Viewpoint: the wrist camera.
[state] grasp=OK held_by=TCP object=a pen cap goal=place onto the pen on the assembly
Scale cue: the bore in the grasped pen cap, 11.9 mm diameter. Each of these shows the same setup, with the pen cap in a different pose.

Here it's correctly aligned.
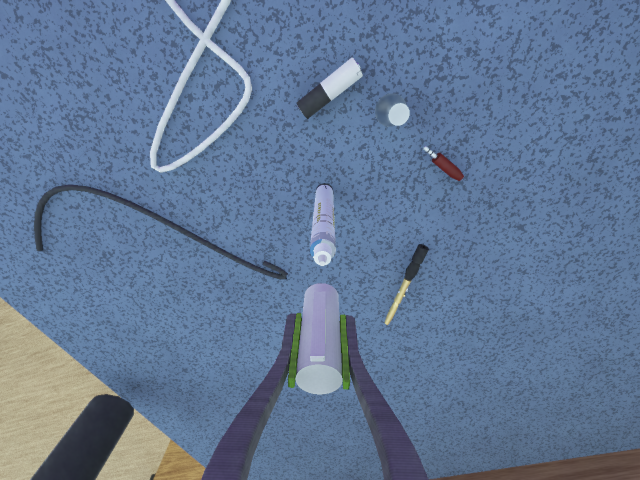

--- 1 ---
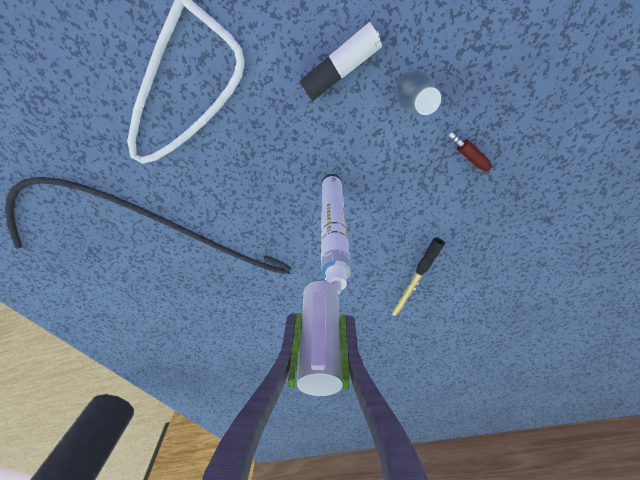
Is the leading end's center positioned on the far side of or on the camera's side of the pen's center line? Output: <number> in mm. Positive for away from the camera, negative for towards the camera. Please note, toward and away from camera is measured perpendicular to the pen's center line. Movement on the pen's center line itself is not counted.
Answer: -2.3
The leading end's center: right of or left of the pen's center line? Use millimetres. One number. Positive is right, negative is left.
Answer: -7.5

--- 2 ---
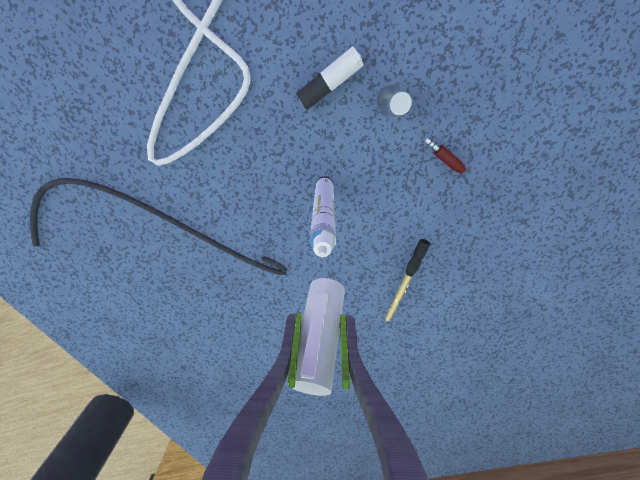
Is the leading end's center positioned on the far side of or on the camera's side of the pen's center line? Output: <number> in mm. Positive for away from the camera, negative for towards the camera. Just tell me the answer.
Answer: 1.0
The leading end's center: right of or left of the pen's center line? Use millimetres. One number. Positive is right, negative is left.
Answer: 2.8

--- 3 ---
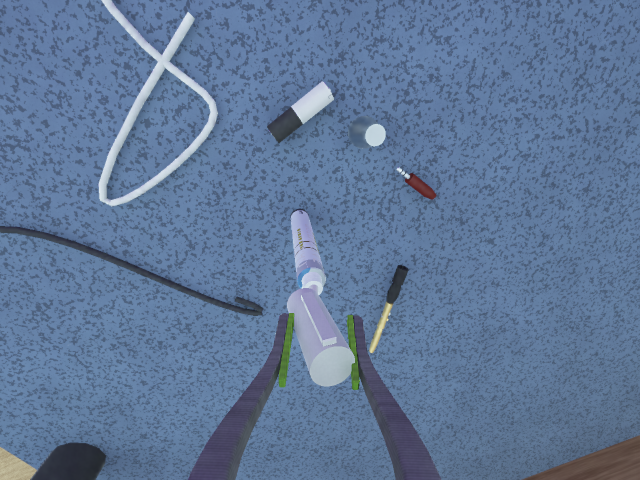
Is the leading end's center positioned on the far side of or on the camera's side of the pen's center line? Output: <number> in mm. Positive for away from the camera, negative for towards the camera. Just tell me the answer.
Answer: -0.9
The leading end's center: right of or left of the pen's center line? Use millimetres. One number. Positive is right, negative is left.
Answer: -5.7

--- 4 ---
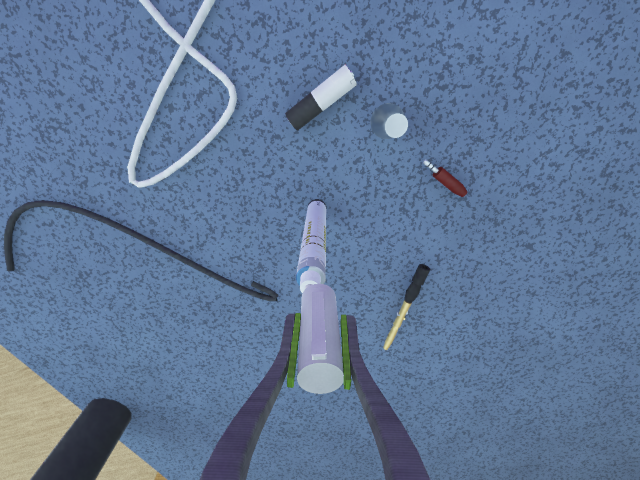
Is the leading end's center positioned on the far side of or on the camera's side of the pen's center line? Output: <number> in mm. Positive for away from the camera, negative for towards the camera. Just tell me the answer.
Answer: -1.0
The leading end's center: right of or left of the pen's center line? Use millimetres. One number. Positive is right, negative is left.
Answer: 4.5

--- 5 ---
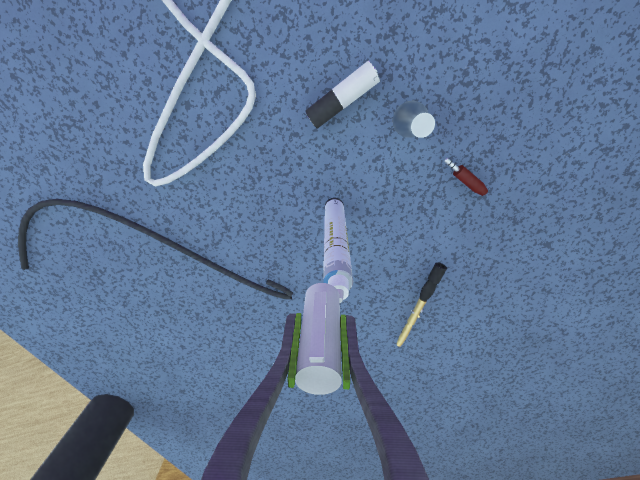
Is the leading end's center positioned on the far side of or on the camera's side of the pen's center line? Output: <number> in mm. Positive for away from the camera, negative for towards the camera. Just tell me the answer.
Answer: -3.2
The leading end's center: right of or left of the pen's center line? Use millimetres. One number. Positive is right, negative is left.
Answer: -7.8

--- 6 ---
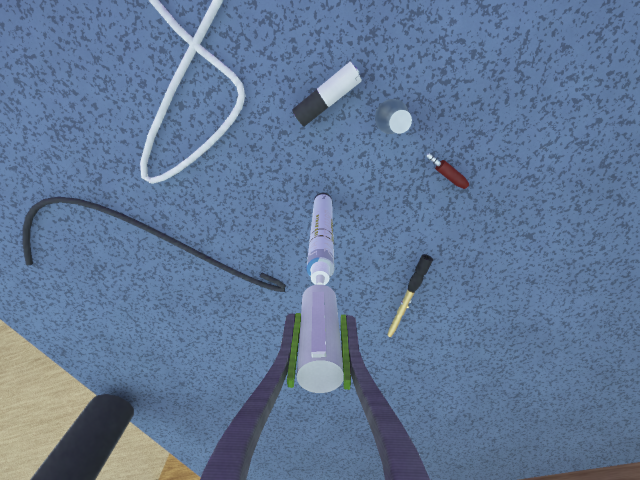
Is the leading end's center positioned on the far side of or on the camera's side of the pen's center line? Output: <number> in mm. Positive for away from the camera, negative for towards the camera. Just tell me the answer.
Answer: -1.9
